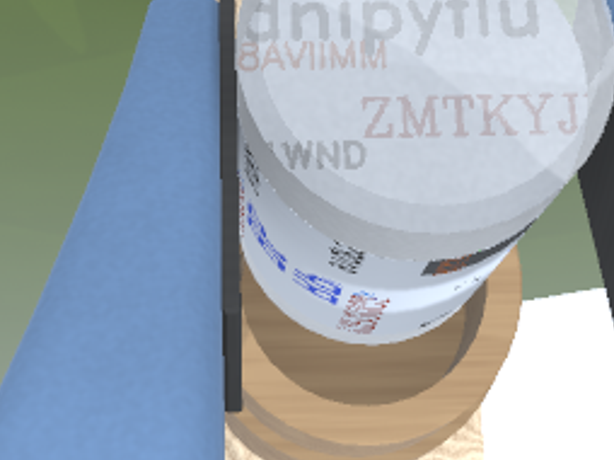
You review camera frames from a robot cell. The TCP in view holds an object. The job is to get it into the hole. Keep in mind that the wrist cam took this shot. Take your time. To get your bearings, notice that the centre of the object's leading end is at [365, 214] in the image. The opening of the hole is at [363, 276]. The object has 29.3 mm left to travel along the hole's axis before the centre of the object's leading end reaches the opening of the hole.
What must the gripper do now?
Shift the object 2.0 mm right and 2.6 mm toward the bottom of the picture. Then push it straight in.

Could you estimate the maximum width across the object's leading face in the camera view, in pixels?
230 px

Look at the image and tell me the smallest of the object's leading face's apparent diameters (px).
221 px

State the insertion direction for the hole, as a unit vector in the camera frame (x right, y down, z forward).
[-0.03, 0.39, 0.92]

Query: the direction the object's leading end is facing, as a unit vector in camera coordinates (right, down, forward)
[-0.03, 0.39, 0.92]

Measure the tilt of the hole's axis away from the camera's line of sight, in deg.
12 degrees

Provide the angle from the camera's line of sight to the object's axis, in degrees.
14 degrees
